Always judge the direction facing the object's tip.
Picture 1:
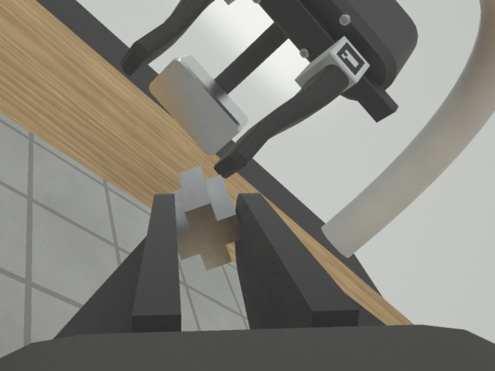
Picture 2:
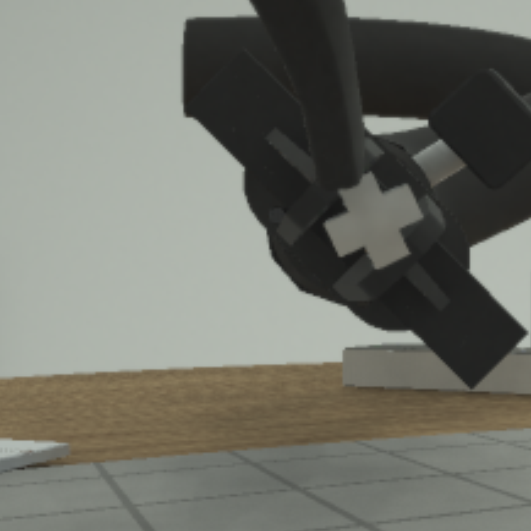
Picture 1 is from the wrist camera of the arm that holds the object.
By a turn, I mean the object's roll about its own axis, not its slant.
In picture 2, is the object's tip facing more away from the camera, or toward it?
Toward
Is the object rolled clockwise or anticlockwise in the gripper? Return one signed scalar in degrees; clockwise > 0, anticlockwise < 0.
20
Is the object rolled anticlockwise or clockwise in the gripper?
Clockwise
